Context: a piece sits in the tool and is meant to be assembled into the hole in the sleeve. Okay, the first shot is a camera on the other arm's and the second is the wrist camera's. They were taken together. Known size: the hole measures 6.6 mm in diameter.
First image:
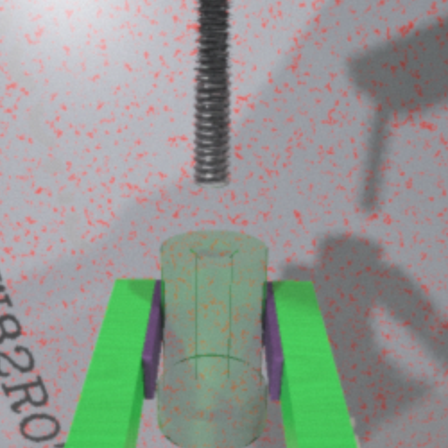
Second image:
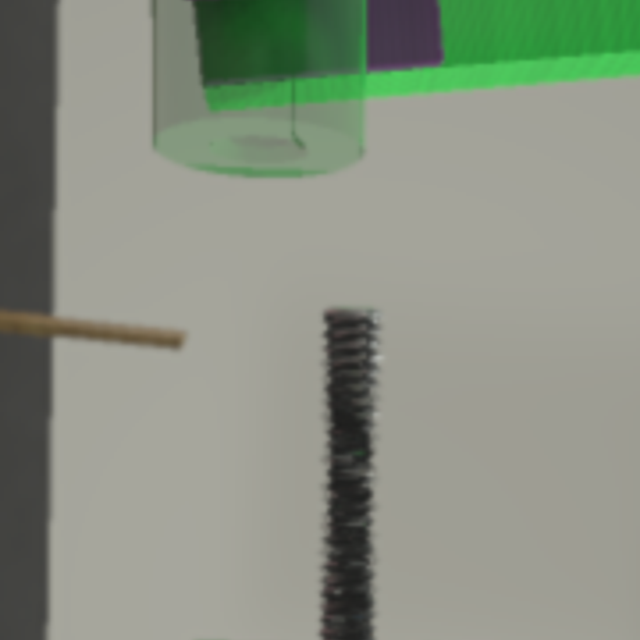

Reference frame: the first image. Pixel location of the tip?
x=211, y=183
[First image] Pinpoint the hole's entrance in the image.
x=214, y=247
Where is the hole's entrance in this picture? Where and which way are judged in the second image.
x=259, y=150
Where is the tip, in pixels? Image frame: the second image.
x=352, y=310
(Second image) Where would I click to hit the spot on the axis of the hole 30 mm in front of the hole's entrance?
x=256, y=475
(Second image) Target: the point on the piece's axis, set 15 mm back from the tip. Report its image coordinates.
x=350, y=469
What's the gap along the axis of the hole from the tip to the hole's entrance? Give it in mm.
14 mm
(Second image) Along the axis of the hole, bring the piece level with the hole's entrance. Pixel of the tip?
x=355, y=155
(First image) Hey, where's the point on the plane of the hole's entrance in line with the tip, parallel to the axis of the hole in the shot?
x=210, y=267
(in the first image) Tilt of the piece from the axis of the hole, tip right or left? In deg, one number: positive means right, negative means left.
0
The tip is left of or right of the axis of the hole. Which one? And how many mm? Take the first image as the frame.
1 mm left
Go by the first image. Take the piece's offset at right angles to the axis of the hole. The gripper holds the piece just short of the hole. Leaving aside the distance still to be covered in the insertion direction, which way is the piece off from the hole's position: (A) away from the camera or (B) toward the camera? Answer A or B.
B
